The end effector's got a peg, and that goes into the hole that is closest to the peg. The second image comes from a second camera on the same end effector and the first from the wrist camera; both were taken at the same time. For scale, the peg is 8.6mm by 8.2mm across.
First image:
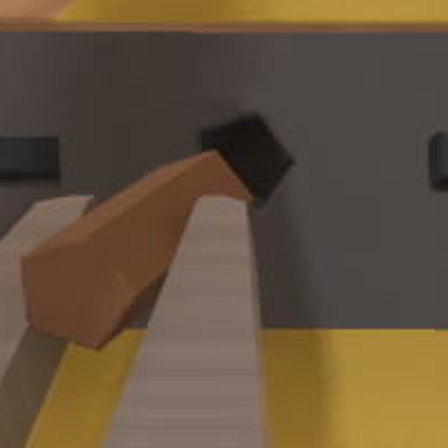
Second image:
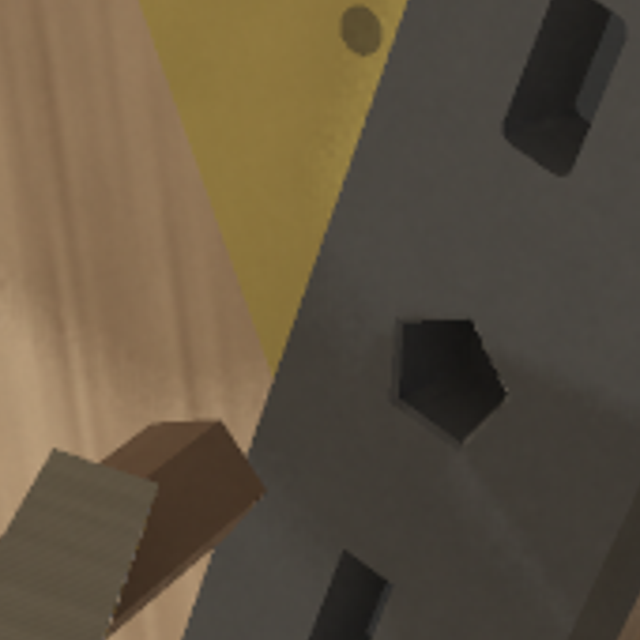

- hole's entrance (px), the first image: [241, 162]
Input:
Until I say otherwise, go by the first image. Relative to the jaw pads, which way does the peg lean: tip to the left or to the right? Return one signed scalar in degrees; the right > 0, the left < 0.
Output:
3
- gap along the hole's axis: 3.06 cm
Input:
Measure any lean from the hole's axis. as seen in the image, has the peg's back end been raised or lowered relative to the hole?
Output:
it's been lowered.
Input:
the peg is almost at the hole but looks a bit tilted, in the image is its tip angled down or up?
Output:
its tip is angled up.
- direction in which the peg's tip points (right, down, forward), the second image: [0.33, -0.48, 0.81]
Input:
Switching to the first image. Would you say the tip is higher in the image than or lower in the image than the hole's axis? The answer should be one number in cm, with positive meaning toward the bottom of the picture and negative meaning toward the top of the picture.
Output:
0.15
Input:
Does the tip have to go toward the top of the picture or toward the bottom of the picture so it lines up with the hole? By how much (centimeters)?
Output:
up, 0.15 cm
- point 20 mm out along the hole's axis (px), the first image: [190, 173]
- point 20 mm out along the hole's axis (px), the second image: [276, 457]
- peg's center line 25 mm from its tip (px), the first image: [98, 275]
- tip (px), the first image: [203, 197]
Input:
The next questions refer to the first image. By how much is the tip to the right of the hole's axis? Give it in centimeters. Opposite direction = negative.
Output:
0.39
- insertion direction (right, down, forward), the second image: [0.44, -0.35, 0.82]
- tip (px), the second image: [206, 471]
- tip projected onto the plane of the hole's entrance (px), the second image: [477, 346]
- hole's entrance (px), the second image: [444, 377]
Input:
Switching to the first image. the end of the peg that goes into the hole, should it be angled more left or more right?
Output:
left
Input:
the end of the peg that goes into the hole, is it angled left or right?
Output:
right
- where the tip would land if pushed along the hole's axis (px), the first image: [280, 176]
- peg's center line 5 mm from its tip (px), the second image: [162, 507]
